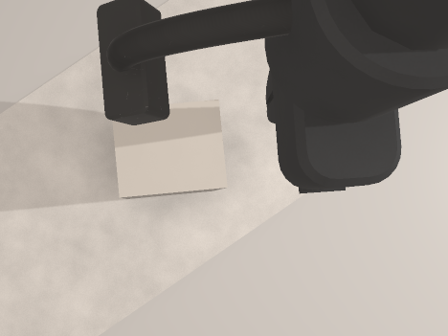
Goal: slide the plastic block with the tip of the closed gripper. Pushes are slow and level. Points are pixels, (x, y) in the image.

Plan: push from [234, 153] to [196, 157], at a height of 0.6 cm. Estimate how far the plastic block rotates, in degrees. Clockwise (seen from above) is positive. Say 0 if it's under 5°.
0
